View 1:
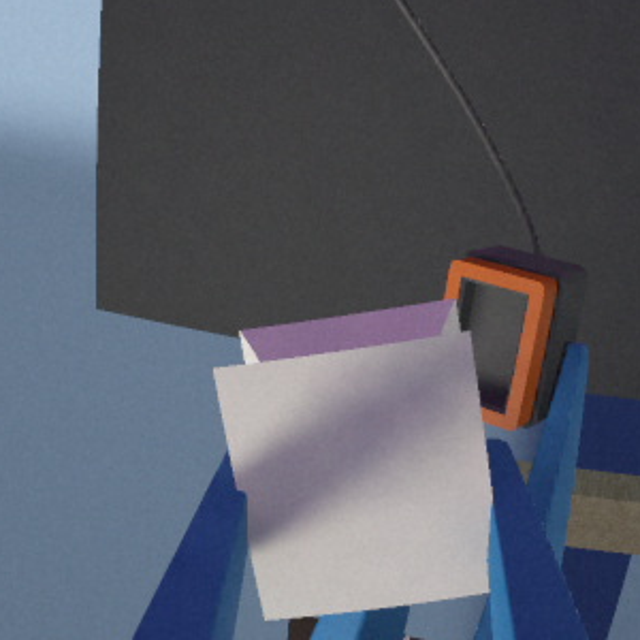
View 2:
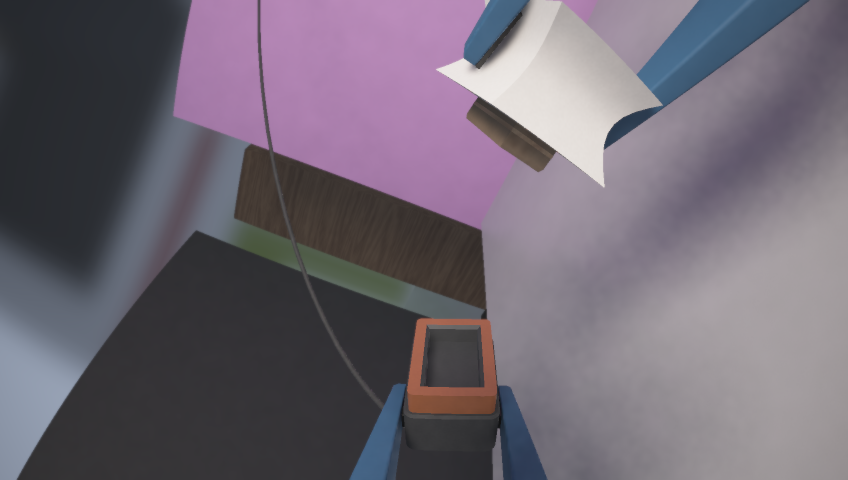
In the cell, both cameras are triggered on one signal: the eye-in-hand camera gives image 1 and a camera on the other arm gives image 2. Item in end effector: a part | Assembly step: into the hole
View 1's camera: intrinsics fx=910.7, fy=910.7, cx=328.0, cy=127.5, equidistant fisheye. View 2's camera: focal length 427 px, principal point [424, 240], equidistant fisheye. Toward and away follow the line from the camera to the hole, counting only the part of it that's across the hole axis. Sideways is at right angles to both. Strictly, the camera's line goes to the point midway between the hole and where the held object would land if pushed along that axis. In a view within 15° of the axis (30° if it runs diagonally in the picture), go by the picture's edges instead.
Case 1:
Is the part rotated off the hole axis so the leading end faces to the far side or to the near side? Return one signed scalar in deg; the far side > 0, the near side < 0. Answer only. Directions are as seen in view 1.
30

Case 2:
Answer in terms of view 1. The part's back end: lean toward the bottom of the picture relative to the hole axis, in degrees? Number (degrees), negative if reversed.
16

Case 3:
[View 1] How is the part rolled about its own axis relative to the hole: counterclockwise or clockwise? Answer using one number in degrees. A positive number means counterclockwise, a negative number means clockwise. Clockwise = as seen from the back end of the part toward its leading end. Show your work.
Across its leading end, its midline runs from [331, 424] to [401, 414]
Matched to the hole, that would run from [331, 413] to [401, 425]
So it's rolled about 19° counterclockwise
So: 19

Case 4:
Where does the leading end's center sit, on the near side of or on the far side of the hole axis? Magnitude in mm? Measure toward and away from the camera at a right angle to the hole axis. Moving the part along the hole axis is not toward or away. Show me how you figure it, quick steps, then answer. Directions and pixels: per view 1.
View 1: leading end at [366, 419], hole at [483, 345]
View 2: leading end at [499, 143], hole at [453, 353]
Let g be the gap along the axis, d the offset away from view 1's camera, and s the offset downward in view 1
s ≈ 5.4 mm
In view 1 it looks 22.5 mm out along the axis: 0.49 g + 0.87 d - 0.02 s = 22.5
In view 2 it looks 48.7 mm out along the axis: 0.76 g - 0.38 d - 0.52 s = 48.7
Solving: g = 63.0 mm, d = -9.5 mm
So: 9.5 mm to the near side

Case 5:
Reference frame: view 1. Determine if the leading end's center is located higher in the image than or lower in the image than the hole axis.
Lower

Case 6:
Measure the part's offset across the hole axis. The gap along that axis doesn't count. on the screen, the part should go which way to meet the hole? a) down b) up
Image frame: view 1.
b

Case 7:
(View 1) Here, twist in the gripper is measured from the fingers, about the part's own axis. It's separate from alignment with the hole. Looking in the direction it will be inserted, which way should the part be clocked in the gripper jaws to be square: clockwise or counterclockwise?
Clockwise

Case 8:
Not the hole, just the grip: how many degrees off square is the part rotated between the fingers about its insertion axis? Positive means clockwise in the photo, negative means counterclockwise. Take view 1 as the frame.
-10°
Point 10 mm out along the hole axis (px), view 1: [462, 353]
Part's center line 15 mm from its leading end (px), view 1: [365, 450]
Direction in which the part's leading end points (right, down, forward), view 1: [0.06, 0.00, 1.00]
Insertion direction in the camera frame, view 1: [0.60, 0.03, 0.80]
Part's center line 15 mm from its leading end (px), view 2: [535, 92]
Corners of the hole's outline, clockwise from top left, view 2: [429, 326], [477, 327], [480, 385], [423, 384]
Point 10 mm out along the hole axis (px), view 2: [453, 327]
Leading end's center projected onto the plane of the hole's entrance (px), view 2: [488, 351]
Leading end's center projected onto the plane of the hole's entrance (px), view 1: [525, 353]

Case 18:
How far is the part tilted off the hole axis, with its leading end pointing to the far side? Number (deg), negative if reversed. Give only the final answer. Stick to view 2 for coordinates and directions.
-6
